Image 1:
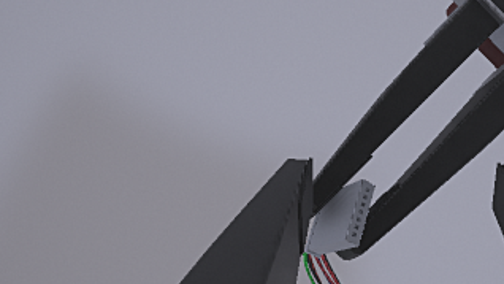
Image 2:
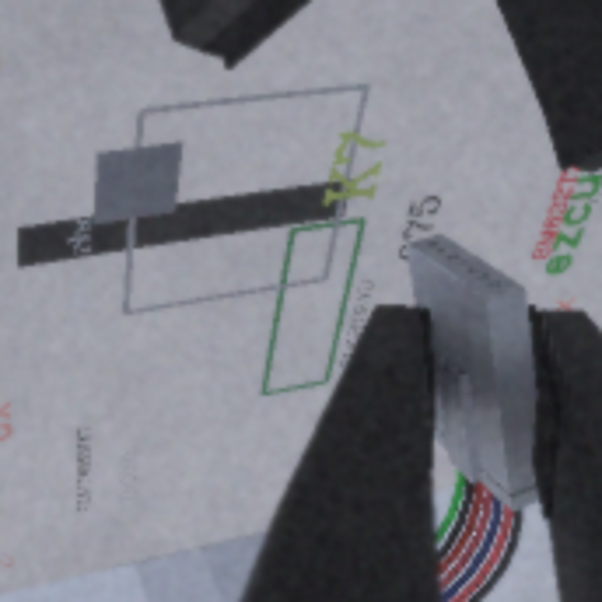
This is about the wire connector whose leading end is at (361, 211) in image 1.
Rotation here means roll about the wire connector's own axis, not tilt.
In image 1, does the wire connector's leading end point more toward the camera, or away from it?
Toward
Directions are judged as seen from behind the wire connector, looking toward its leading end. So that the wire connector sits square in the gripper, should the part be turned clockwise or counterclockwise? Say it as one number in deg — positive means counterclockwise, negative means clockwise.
+26
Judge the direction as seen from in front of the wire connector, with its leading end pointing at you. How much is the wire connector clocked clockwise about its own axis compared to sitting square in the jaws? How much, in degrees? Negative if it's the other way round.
-26
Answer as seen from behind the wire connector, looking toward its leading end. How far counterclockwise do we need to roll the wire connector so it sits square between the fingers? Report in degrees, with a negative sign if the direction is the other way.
+26
